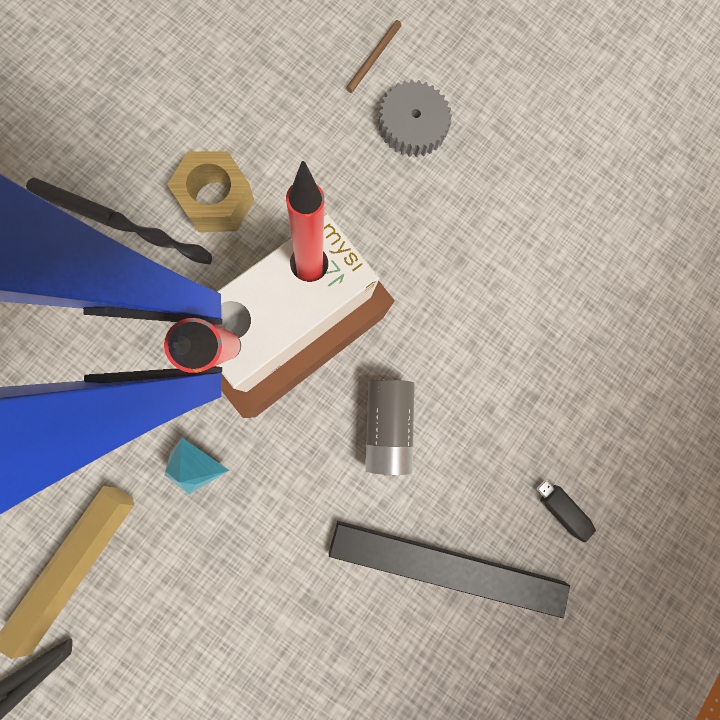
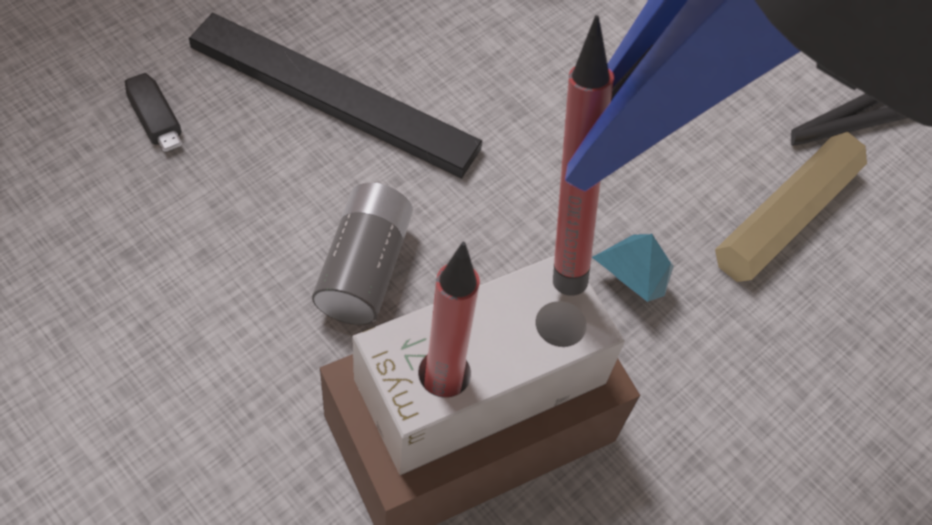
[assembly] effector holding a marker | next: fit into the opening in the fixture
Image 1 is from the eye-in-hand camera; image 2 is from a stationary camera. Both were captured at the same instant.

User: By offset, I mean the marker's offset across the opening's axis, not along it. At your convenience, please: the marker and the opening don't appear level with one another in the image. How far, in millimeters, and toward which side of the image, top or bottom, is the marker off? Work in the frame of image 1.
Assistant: Toward the bottom, 11.4 mm
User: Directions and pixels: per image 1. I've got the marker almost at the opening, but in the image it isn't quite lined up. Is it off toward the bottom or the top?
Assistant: bottom
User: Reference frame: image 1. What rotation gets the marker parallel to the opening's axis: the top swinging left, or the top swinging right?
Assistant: left
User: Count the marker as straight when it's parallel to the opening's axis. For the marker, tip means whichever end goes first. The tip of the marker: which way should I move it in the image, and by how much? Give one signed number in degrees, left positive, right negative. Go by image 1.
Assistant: -7.0°
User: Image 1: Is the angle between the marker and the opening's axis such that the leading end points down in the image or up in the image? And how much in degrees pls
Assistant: 8.5 degrees up
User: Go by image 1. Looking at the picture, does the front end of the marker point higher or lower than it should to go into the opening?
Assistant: higher
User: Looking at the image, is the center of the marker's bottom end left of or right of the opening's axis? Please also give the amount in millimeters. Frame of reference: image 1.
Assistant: 0.1 mm left
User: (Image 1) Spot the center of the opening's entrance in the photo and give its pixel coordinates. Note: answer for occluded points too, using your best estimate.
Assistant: (230, 320)
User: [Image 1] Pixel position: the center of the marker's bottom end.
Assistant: (226, 345)
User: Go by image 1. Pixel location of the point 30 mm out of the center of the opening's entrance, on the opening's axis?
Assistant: (213, 302)
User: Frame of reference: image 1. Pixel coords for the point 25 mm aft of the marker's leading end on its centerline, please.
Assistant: (220, 345)
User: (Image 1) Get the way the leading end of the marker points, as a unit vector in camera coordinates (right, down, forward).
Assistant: [-0.21, -0.03, 0.98]
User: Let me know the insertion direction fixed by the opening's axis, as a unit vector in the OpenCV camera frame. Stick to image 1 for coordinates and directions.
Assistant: [-0.09, 0.12, 0.99]
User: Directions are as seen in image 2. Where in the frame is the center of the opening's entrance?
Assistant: (560, 323)
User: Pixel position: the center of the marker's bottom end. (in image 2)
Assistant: (570, 283)
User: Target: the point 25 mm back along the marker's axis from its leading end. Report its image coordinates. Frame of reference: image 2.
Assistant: (575, 230)
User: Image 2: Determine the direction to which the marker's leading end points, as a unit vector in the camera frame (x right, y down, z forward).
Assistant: [0.01, 0.64, 0.76]
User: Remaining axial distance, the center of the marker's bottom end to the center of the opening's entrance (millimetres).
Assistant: 6.2 mm
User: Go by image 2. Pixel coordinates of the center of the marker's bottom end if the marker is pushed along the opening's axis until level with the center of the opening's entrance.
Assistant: (567, 293)
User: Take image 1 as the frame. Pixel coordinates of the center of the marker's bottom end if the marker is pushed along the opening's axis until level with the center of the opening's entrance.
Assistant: (229, 347)
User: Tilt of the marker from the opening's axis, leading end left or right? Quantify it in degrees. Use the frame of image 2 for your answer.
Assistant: 8.0 degrees right
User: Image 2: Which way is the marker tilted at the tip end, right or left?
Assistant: Right
